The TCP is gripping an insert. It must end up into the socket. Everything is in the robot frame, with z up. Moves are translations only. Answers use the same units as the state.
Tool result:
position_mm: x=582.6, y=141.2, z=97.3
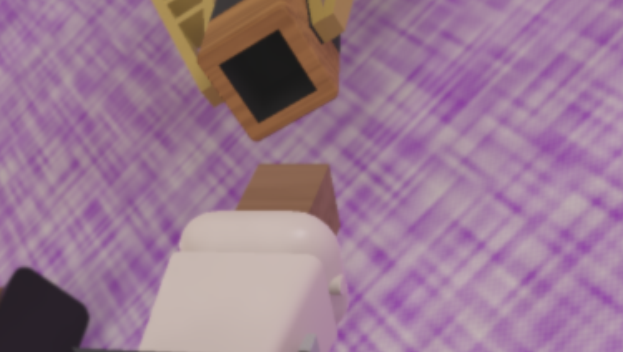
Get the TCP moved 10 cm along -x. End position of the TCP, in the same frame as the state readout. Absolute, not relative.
x=482.6, y=141.2, z=97.3
